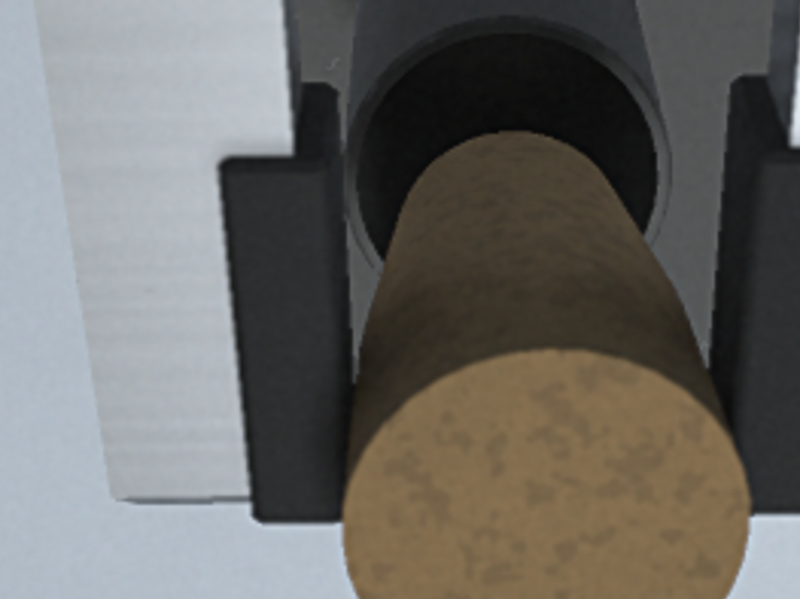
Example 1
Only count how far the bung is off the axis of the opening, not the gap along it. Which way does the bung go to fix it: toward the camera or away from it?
Toward the camera, 2.0 mm.

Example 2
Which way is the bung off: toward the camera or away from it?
Away from the camera, 2.0 mm.
